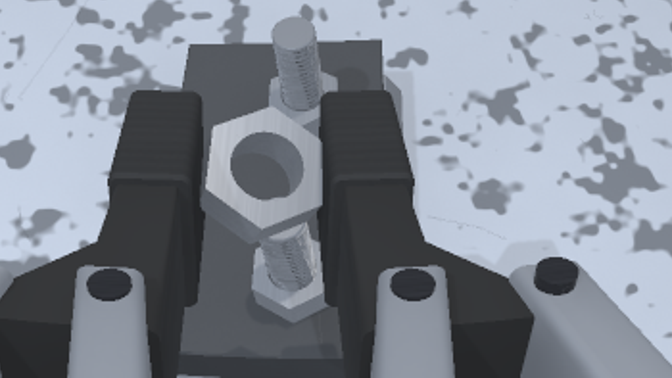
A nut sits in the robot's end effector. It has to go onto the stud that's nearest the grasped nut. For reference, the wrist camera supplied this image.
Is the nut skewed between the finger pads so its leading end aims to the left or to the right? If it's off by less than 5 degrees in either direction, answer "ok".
Left
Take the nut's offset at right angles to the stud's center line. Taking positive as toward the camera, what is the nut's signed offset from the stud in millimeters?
+13.0 mm
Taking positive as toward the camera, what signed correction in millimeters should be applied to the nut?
-13.0 mm
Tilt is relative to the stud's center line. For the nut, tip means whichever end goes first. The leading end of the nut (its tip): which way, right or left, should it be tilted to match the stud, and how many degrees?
Right, 16°
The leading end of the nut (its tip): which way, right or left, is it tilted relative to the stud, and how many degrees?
Left, 16°
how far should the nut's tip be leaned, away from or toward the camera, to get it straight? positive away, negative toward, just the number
-16°
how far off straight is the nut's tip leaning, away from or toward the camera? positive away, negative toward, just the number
+16°
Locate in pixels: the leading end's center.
(255, 185)
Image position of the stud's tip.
(280, 218)
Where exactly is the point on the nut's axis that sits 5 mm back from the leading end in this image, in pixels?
(262, 174)
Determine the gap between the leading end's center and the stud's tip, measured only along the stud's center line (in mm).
34.9 mm
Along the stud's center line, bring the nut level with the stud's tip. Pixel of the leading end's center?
(280, 281)
